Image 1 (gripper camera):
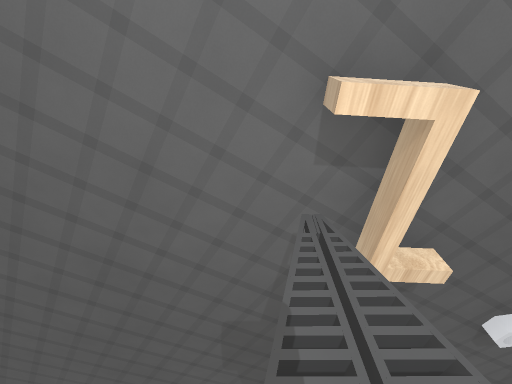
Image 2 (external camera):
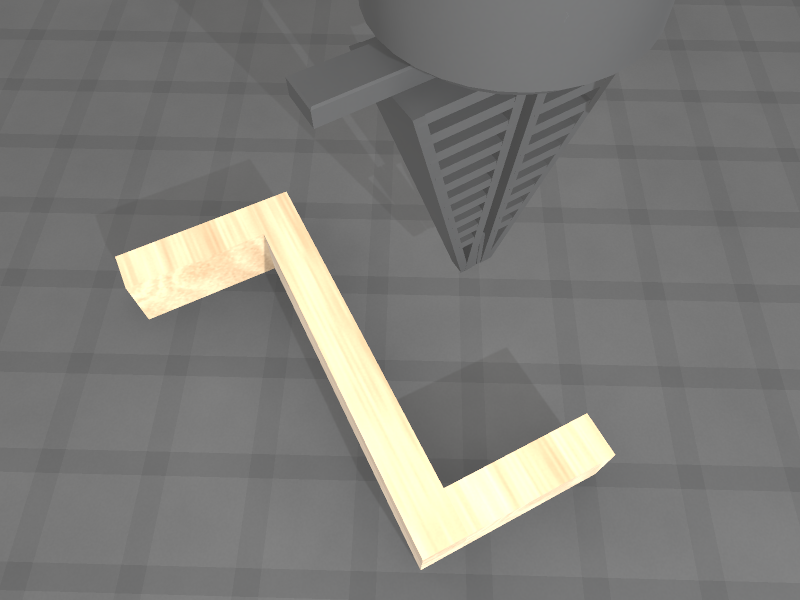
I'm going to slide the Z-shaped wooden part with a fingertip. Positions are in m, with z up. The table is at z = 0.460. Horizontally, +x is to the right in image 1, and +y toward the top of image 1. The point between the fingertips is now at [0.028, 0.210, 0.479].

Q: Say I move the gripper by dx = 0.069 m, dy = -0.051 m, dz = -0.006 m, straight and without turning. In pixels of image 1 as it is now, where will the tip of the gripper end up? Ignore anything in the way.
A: [388, 263]

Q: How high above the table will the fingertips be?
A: 0.013 m

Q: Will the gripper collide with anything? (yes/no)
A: yes

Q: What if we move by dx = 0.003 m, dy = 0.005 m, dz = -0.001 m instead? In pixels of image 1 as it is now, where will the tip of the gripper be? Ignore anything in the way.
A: [316, 210]

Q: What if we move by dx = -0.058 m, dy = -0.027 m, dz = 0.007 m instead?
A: [226, 253]

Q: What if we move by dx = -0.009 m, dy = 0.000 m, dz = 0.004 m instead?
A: [298, 221]

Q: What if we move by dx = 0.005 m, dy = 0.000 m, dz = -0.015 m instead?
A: [314, 204]
